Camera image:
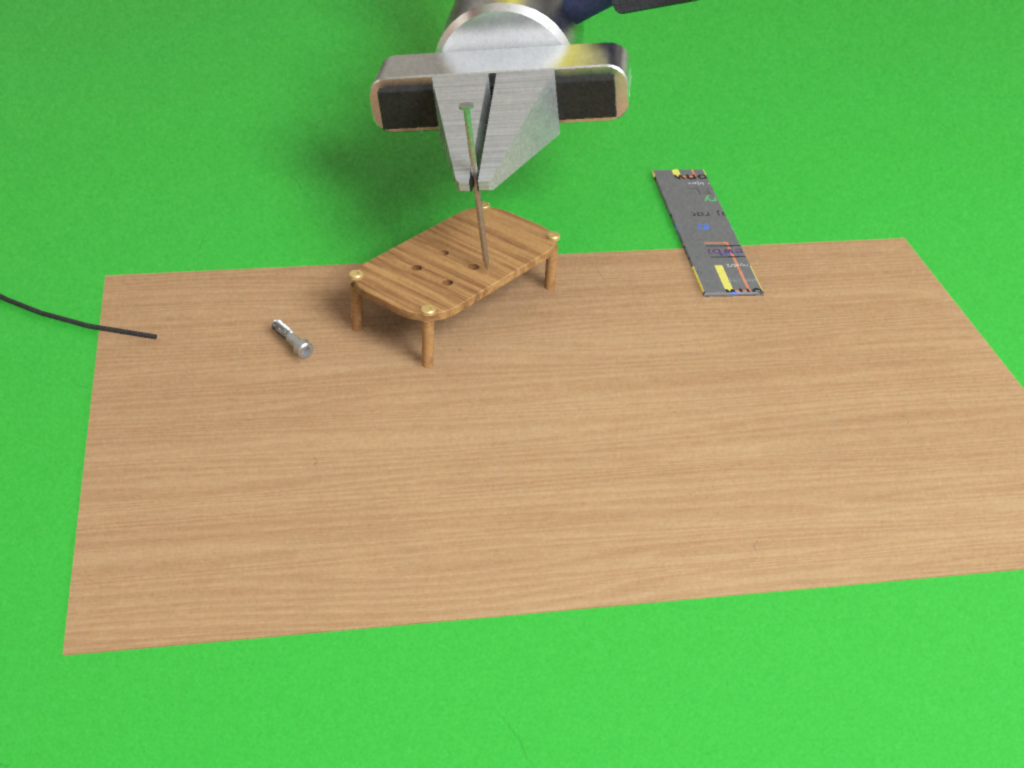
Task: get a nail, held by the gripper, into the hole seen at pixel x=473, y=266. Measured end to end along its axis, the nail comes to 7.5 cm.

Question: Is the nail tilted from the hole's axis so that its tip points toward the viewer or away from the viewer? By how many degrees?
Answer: Toward, 1 degree
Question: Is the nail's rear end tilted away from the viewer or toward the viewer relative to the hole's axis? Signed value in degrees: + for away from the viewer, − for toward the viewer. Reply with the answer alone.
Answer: +1
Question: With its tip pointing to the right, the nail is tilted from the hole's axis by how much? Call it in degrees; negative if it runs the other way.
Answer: +9
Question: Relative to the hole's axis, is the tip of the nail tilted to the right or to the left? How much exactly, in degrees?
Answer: Right, 9 degrees
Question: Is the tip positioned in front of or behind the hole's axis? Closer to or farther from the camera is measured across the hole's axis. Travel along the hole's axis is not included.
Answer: In front
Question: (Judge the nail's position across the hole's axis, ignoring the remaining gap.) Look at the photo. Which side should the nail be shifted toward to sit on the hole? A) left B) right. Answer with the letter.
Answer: A
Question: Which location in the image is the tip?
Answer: (487, 269)
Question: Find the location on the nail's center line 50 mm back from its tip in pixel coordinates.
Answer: (473, 163)
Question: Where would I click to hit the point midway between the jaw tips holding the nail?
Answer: (474, 186)
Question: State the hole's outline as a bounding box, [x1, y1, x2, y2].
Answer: [467, 263, 479, 269]
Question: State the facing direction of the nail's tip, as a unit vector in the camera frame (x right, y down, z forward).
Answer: [0.10, 0.83, 0.55]
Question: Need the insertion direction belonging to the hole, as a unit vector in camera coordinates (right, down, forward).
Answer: [-0.05, 0.81, 0.58]
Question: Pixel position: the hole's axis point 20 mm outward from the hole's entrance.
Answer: (475, 225)
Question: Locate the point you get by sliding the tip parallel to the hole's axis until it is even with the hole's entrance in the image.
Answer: (487, 273)
